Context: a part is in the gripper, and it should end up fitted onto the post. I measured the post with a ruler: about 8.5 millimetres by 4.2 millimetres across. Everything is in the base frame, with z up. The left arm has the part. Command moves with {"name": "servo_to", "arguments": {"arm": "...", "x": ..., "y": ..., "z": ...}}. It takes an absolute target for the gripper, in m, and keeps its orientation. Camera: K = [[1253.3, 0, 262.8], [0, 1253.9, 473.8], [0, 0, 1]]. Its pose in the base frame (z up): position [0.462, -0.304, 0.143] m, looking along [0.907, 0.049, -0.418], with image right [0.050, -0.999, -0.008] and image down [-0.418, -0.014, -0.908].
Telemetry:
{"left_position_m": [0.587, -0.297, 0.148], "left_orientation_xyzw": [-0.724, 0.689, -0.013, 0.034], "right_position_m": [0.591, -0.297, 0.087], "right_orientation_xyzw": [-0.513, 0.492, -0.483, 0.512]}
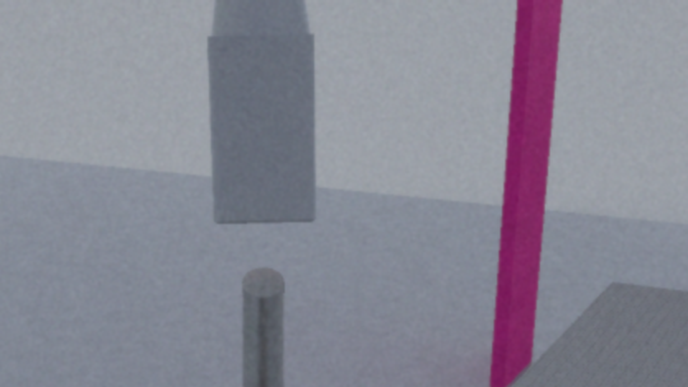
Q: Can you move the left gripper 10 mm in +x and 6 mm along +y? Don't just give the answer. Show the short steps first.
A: Now at [0.587, -0.297, 0.148]
Move by [0.010, 0.006, 0.000]
x: 0.587 + 0.010 = 0.597
y: -0.297 + 0.006 = -0.291
z: 0.148 + 0.000 = 0.148
Answer: {"name": "servo_to", "arguments": {"arm": "left", "x": 0.597, "y": -0.291, "z": 0.148}}
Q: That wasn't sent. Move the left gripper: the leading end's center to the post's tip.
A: {"name": "servo_to", "arguments": {"arm": "left", "x": 0.585, "y": -0.297, "z": 0.142}}
